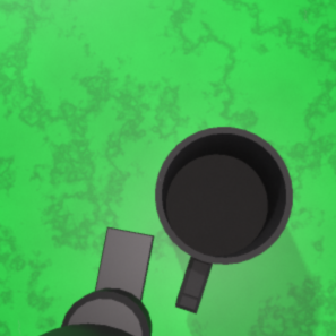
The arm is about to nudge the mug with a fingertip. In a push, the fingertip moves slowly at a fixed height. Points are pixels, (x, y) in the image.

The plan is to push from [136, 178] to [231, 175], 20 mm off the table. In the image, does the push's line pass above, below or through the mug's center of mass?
Above it

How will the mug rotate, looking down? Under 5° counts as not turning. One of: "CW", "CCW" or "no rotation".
CW
